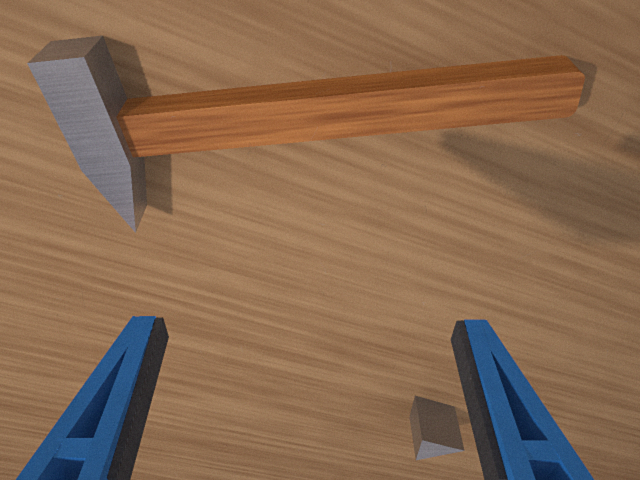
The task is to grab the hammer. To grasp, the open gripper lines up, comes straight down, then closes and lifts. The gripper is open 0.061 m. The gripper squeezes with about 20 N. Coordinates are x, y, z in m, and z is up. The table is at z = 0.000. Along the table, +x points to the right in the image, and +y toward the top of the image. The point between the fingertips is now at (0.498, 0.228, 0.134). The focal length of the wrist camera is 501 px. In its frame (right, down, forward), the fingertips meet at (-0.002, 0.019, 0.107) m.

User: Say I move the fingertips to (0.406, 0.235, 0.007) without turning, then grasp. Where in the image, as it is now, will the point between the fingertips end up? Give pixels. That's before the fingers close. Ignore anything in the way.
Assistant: (78, 56)

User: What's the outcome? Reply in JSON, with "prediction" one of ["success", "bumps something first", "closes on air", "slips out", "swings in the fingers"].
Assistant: {"prediction": "success"}
